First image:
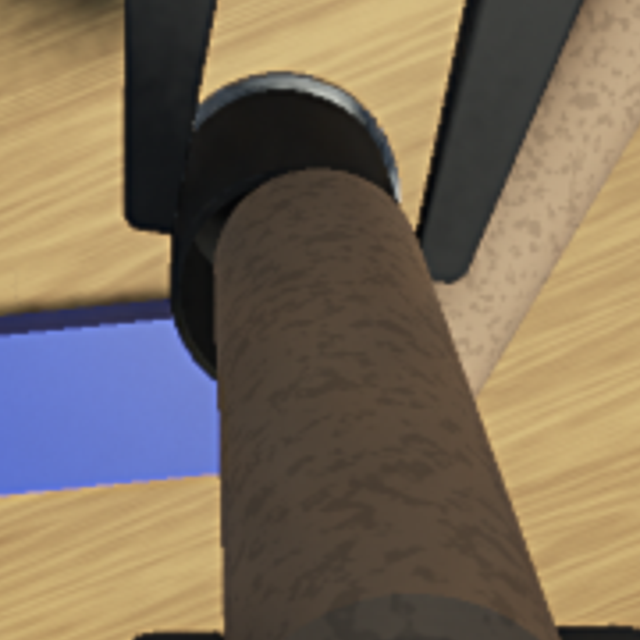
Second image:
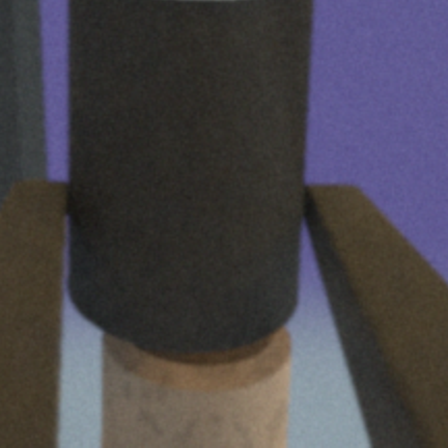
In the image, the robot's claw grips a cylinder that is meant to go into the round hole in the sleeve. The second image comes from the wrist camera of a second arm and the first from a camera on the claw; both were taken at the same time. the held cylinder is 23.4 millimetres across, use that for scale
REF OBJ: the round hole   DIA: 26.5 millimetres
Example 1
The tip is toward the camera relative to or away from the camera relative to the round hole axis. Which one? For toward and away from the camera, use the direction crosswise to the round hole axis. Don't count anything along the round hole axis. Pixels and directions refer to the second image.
toward

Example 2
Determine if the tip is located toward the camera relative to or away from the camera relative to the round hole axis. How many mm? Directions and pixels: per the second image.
4.0 mm toward

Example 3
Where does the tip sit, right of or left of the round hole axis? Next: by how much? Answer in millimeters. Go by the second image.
2.0 mm right

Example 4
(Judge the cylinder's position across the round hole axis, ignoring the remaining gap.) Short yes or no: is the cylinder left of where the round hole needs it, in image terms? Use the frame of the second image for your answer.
No
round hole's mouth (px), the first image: (295, 291)
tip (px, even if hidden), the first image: (316, 264)
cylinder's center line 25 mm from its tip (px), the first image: (329, 335)
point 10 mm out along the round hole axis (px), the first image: (299, 318)
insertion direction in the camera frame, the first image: [0.02, -0.28, 0.96]
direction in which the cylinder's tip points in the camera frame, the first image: [0.02, -0.28, 0.96]
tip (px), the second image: (196, 321)
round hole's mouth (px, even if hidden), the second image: (181, 290)
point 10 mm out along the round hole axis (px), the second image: (179, 360)
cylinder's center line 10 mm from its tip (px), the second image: (194, 392)
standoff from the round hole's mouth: 1.9 mm
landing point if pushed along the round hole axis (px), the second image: (197, 307)
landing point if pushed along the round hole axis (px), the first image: (315, 259)
